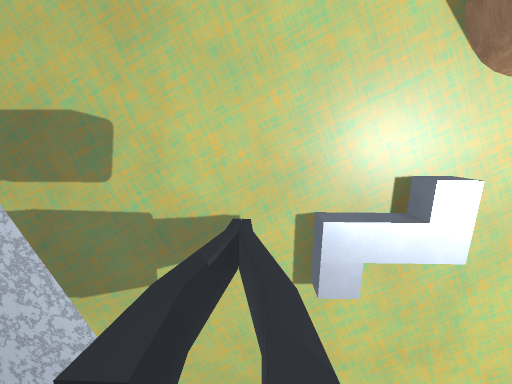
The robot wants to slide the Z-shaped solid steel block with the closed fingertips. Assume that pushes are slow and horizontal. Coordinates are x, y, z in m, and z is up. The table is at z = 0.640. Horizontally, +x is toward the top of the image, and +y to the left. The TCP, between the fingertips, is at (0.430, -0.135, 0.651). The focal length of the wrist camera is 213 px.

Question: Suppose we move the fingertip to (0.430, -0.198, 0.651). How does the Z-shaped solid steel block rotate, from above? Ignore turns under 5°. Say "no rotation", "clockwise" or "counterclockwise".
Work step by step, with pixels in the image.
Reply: The push goes from (241, 235) to (338, 236).
In the image, it goes mostly right.
The center of mass is at (386, 236).
The push's line passes through the center of mass.
Pushing right, through the center of mass, slides it with almost no turn.
Answer: no rotation

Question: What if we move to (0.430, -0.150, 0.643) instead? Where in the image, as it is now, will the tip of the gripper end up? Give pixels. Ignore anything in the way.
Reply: (264, 231)

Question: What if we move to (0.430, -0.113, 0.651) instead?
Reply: (209, 235)

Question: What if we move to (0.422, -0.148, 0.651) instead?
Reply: (261, 247)

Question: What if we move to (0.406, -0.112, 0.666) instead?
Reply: (203, 282)
